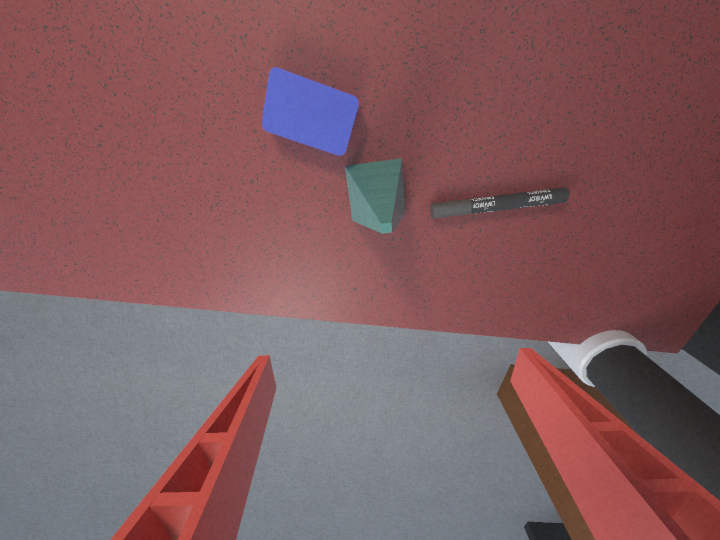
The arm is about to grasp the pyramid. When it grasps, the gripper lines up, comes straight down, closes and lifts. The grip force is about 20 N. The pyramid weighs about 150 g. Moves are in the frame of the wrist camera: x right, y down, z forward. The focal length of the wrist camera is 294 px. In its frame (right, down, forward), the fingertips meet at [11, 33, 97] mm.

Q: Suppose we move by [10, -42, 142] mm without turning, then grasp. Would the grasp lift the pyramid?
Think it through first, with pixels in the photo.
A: Open fingertips: [336, 259] and [435, 256]
Their height above the table: 102 mm
Way in: clear.
Between the pads: nothing. They close 17 mm to the side of it.
Answer: No
